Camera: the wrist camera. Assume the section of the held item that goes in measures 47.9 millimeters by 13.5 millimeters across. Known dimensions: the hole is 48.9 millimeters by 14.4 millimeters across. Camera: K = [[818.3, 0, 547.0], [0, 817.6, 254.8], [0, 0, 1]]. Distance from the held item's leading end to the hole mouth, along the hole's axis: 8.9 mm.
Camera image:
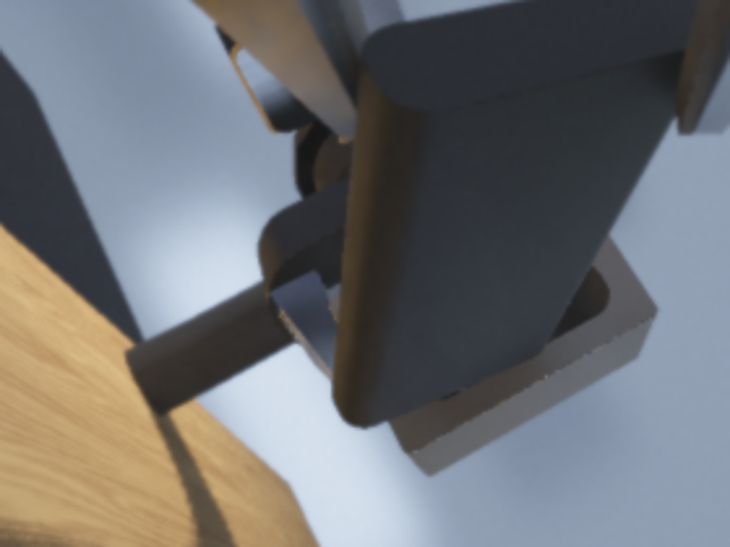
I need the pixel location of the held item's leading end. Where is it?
(443, 363)

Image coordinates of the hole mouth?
(511, 328)

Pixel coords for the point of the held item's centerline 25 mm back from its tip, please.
(463, 307)

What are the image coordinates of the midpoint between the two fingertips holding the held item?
(531, 116)

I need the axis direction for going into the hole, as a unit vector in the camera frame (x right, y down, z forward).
[-0.01, 0.38, 0.92]

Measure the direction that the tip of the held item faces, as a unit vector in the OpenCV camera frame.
[-0.25, 0.53, 0.81]

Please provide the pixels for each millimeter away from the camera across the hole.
4.2

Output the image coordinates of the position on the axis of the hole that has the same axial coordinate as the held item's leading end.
(509, 315)

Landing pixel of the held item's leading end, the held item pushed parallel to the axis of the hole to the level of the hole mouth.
(448, 374)

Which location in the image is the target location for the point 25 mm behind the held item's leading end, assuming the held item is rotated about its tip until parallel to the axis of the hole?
(429, 327)

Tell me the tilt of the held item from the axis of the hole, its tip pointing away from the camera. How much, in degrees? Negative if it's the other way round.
-6

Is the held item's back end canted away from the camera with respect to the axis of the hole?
yes

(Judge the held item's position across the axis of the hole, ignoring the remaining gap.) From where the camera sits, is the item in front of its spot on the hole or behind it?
in front

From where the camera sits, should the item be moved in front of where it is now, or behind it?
behind

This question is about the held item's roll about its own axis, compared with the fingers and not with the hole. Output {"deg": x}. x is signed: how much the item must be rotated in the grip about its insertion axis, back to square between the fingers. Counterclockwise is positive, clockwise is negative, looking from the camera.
{"deg": -29}

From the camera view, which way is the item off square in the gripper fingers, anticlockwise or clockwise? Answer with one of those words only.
anticlockwise

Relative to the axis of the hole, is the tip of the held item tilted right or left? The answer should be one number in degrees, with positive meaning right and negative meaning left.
-16

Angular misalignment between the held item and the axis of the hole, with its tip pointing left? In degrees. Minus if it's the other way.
16

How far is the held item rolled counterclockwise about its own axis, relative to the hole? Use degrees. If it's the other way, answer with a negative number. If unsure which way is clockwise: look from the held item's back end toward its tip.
-1

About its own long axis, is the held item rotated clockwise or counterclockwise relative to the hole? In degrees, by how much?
1° clockwise
